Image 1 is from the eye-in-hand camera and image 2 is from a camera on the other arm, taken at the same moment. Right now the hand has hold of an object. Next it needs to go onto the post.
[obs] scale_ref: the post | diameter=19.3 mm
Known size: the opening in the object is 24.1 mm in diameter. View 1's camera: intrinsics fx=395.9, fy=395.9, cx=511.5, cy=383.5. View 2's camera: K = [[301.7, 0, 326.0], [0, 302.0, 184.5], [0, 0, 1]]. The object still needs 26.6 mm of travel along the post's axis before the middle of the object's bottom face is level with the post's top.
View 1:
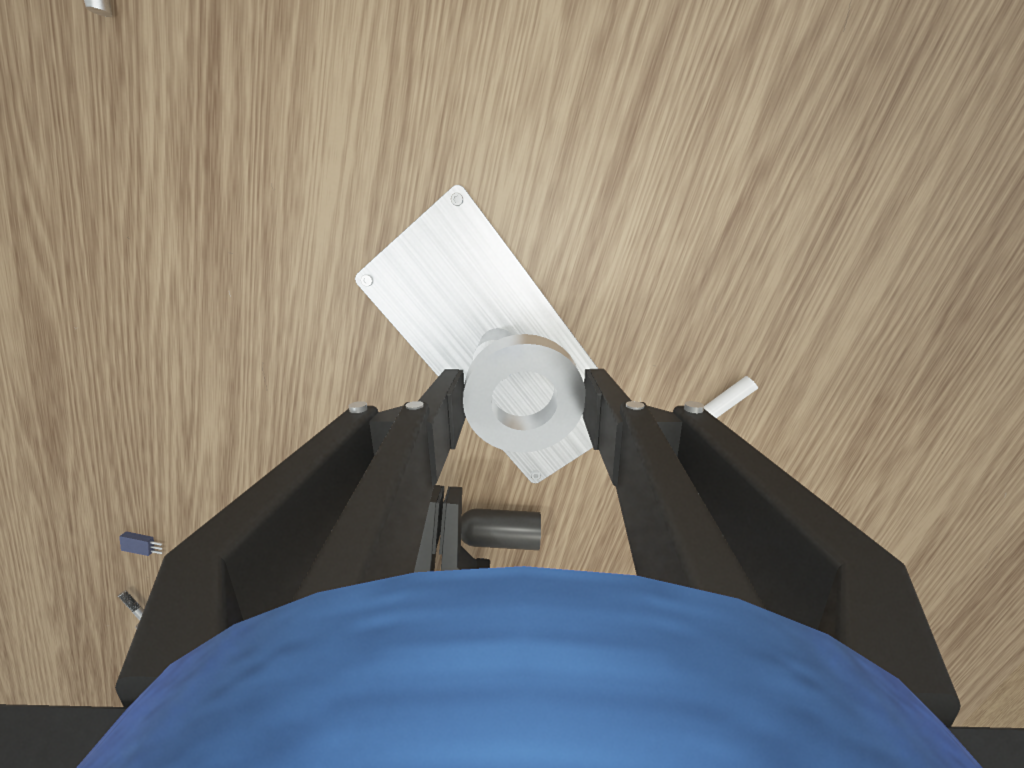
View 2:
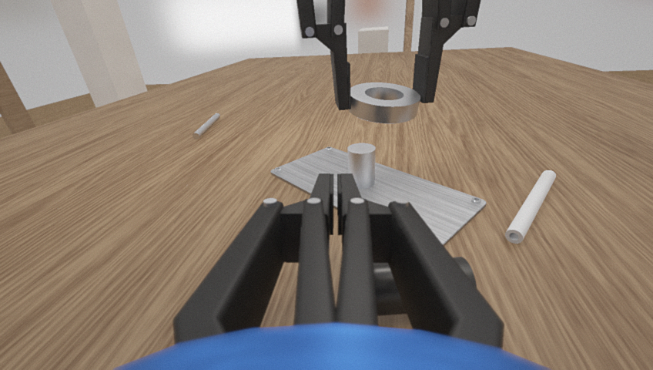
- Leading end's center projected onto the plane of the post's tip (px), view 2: [380, 148]

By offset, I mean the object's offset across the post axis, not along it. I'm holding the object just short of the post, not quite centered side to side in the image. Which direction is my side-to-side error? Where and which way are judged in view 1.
Rightward.

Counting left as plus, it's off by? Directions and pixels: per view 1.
-13 mm
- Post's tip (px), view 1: [494, 361]
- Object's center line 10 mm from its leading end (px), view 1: [524, 401]
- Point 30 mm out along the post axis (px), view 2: [361, 104]
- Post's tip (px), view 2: [361, 148]
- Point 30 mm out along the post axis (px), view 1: [488, 383]
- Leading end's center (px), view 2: [381, 109]
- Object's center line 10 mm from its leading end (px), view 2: [384, 94]

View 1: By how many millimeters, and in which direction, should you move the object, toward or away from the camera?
2 mm toward the camera

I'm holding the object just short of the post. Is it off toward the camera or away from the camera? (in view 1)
It's off away from the camera.

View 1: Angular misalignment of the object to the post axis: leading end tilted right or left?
Left

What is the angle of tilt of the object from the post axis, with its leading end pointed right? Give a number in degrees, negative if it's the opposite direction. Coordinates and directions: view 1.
-5
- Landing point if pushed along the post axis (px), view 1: [522, 368]
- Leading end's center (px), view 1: [522, 388]

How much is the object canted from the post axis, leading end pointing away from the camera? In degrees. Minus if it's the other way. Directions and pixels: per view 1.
-6

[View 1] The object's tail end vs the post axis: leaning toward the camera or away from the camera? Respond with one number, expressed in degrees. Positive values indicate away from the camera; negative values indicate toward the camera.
6
